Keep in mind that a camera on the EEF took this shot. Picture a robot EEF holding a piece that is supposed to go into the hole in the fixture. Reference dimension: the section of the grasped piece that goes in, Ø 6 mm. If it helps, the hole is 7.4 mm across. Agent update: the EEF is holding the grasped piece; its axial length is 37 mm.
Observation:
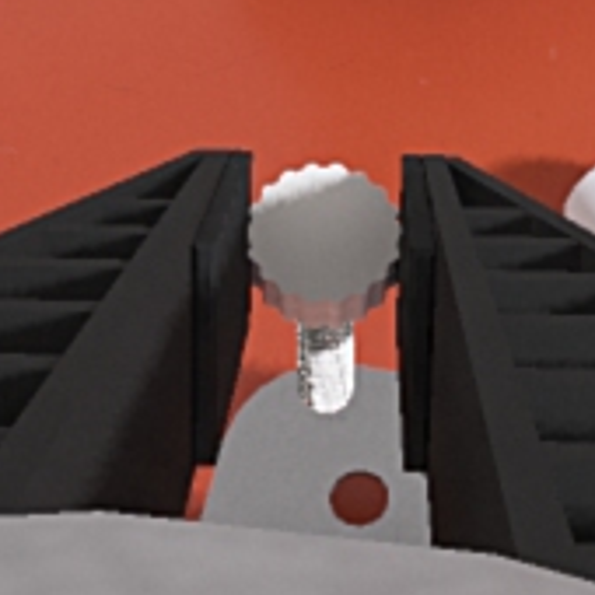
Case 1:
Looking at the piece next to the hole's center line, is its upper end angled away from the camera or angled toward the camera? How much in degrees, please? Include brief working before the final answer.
If it were straight, the piece would be seen about 28° from end-on
It's seen about 22° from end-on
Its upper end leans 28 - 22 = 6° toward the camera, so its lower end points away from the camera
Answer: 6 degrees toward
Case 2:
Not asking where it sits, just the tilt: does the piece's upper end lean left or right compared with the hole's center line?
Right
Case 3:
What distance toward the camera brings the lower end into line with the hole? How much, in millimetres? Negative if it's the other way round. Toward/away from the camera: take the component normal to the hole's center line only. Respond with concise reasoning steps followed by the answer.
Lower end at (326, 388), hole at (359, 498)
Gap along the axis ≈ 25.0 mm
Pushed straight in, it lands at (339, 481)
Its miss has a component of 18.7 px away from the camera
Scale that way ≈ 7.46 px/mm
Offset = 18.7 / 7.46 = 2.5 mm
Answer: 2.5
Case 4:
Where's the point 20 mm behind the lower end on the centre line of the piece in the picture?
(325, 312)
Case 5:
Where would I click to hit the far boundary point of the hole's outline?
(355, 470)
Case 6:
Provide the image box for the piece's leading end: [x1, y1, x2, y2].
[300, 364, 352, 412]
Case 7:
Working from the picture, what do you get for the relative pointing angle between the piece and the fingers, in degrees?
42
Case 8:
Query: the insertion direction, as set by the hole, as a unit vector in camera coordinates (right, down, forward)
[0.05, 0.55, 0.83]
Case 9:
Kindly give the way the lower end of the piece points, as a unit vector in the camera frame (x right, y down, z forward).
[-0.01, 0.47, 0.88]
